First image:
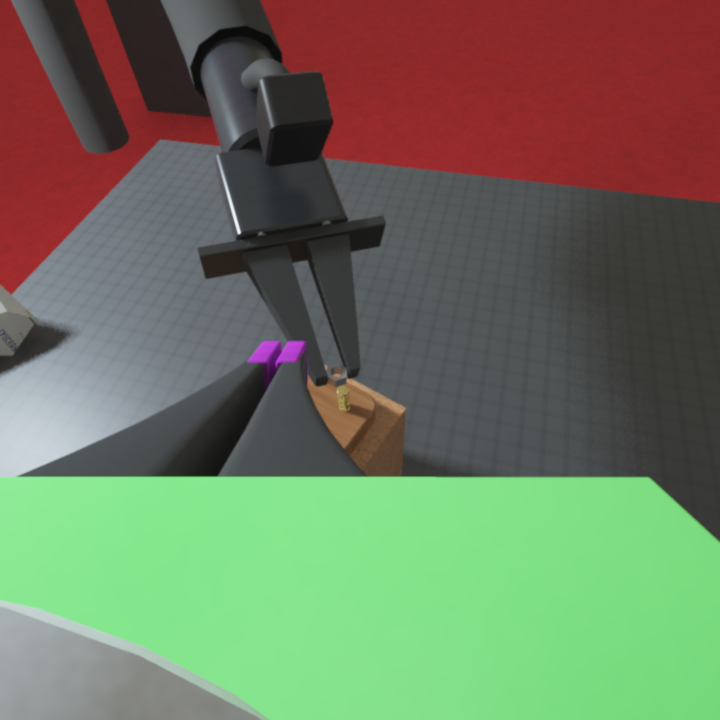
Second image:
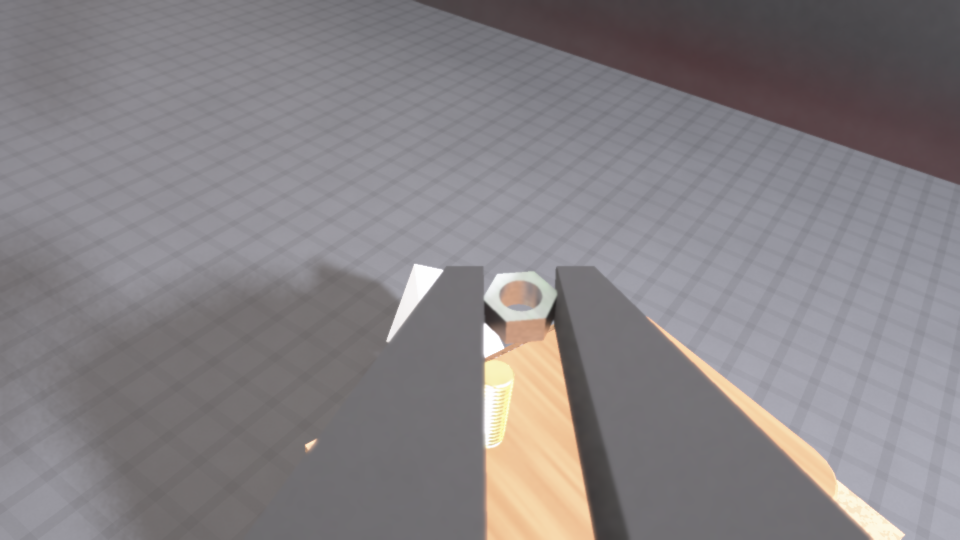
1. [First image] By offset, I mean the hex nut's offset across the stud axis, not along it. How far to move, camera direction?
1.0 mm away from the camera.

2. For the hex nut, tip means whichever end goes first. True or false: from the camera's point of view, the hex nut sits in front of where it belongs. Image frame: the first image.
True

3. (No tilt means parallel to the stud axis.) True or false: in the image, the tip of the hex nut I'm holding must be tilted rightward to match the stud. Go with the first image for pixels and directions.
True

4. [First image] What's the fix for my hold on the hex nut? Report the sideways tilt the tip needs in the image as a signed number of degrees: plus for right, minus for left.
4°

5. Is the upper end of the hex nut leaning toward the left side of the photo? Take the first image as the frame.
No

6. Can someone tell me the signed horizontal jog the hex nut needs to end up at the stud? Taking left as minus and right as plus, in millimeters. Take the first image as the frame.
+2.1 mm

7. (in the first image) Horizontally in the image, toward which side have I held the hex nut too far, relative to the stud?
The left.

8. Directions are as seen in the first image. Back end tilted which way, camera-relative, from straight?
Away from the camera.

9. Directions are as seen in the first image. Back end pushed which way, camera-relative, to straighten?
Toward the camera.
